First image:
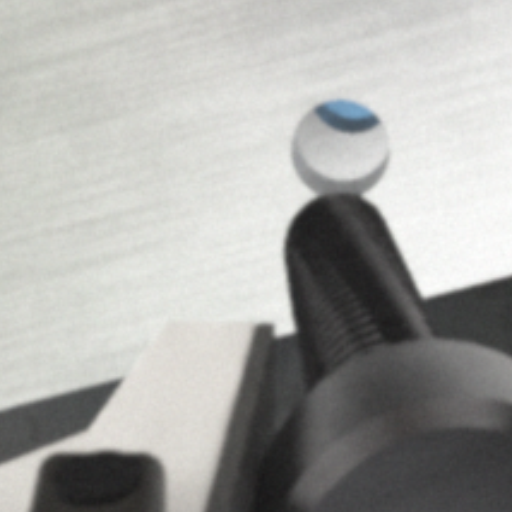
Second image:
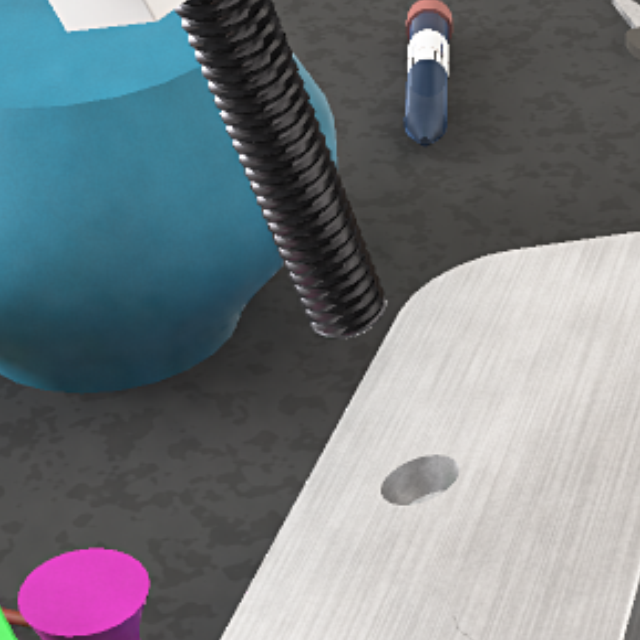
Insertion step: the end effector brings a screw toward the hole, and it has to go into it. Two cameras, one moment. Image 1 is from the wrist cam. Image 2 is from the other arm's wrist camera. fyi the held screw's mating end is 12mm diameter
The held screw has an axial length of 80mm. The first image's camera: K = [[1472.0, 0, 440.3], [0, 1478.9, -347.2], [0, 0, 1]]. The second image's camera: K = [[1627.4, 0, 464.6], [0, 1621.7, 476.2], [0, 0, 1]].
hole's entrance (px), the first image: (340, 149)
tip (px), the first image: (336, 245)
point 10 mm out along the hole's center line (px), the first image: (334, 177)
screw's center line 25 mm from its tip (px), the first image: (359, 317)
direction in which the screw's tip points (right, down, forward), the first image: [-0.15, 0.13, 0.98]
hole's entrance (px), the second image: (420, 479)
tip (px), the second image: (349, 314)
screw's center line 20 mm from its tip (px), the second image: (305, 206)
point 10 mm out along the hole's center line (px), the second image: (400, 428)
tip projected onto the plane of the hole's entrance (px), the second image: (416, 486)
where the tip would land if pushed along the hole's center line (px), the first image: (353, 146)
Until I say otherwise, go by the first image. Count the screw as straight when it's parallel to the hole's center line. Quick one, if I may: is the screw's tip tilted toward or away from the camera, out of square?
Away
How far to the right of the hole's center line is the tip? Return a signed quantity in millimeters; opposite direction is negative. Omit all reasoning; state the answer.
1.6
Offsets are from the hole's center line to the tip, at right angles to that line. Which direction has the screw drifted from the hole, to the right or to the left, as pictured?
It has drifted to the right.
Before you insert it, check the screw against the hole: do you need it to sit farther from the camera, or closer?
Farther
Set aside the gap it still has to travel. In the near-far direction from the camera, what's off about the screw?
It's too near the camera.
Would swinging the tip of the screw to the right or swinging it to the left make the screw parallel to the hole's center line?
right
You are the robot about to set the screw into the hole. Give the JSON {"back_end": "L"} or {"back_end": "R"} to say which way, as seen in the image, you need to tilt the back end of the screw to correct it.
{"back_end": "L"}
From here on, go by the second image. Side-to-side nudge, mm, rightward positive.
0.9 mm
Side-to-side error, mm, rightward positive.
-0.9 mm
